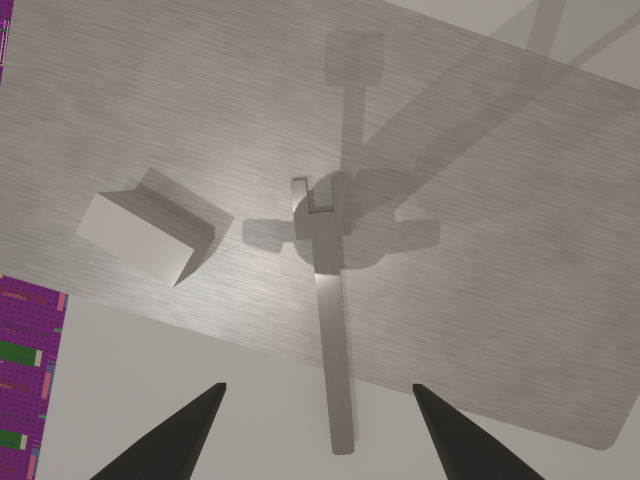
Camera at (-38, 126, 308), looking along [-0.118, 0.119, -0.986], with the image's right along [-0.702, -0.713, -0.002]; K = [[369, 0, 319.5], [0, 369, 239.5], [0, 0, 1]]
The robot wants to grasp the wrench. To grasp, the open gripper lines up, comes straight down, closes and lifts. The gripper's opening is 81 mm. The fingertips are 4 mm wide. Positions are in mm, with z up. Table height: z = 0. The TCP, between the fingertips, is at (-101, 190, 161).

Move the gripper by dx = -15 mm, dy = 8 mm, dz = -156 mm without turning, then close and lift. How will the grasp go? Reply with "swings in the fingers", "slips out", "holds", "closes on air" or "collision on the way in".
holds
